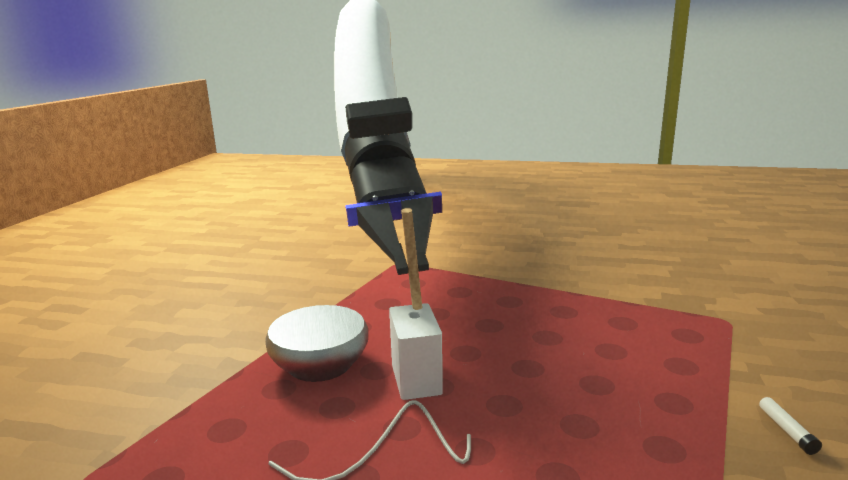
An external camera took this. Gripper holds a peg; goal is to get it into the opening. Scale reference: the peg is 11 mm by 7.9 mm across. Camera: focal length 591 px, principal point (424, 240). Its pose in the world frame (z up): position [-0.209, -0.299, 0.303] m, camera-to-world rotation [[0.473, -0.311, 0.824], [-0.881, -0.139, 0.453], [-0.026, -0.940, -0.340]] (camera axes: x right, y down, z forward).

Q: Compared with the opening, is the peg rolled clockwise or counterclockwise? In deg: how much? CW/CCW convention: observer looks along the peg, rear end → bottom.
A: Hard to tell from this view: probably between 22° clockwise and 14° counterclockwise. A closer look or another angle would help.

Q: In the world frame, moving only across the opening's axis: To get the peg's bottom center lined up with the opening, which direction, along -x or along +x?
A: -x

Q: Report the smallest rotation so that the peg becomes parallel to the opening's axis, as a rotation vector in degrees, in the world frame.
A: [3, 2, 0]

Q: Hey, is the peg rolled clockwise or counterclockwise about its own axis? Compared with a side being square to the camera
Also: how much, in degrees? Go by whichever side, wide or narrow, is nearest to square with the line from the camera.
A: Hard to tell from this view: probably between 3° clockwise and 33° counterclockwise. I'd look again from closer, or from another side.

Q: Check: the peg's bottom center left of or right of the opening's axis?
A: Right

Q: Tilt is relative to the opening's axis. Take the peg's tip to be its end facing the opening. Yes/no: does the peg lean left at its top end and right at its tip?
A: yes

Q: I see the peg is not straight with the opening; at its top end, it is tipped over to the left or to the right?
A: It is tipped to the left.

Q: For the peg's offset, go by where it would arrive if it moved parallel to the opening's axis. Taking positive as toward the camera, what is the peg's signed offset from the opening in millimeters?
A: -4 mm

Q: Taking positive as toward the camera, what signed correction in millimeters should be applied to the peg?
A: +4 mm

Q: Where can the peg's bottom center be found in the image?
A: (417, 306)

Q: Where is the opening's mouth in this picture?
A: (414, 315)

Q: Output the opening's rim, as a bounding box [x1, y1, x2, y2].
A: [409, 311, 419, 318]

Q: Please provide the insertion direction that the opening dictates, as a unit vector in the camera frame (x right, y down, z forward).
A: [0.03, 0.94, 0.34]

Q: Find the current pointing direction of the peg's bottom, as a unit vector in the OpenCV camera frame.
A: [0.10, 0.93, 0.35]

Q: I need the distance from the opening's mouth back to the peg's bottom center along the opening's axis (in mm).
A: 6 mm

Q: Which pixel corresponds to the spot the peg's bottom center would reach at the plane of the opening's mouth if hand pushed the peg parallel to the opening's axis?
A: (417, 312)

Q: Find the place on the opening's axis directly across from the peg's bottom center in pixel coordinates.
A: (414, 308)
